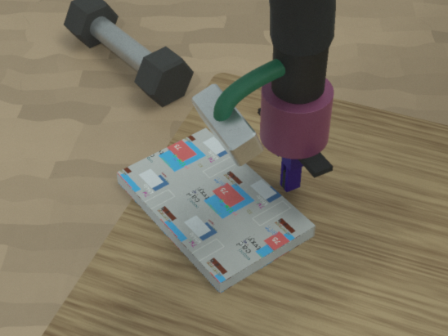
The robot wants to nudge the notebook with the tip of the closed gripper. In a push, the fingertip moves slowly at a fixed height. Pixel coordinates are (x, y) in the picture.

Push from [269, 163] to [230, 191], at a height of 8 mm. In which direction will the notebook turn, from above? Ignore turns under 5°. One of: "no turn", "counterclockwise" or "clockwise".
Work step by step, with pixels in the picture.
In the picture, it goes mostly left.
The center of mass is at [212, 203].
The push's line passes through the center of mass.
Pushing left, through the center of mass, slides it with almost no turn.
Answer: no turn
